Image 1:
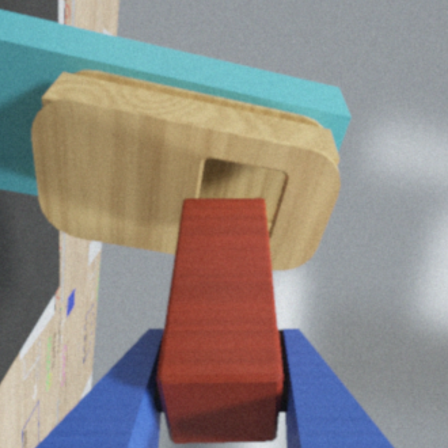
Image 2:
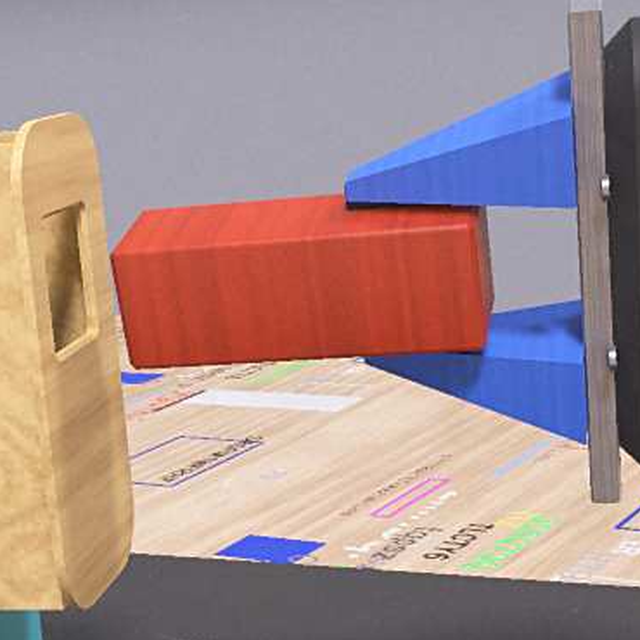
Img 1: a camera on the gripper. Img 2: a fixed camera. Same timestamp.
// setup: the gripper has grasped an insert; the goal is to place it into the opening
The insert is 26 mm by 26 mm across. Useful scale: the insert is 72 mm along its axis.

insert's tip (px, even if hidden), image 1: (225, 231)
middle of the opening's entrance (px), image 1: (238, 202)
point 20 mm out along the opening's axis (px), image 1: (237, 236)
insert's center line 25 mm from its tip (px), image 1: (224, 279)
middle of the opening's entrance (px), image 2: (71, 279)
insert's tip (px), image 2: (134, 289)
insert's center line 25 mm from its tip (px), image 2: (252, 280)
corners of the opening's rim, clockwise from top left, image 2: (41, 221), (84, 204), (97, 331), (57, 358)
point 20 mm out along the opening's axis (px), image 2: (165, 273)
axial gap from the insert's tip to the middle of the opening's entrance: 12.0 mm
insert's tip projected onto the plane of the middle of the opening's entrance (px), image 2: (79, 292)
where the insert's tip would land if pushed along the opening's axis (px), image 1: (226, 211)

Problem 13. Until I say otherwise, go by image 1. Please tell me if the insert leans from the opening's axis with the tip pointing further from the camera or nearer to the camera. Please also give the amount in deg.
1° further

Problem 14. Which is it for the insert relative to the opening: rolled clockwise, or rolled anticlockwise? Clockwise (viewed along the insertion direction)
anticlockwise

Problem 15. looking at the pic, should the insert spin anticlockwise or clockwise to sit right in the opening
clockwise

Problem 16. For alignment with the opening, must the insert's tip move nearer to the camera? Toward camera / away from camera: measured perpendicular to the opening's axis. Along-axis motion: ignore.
yes
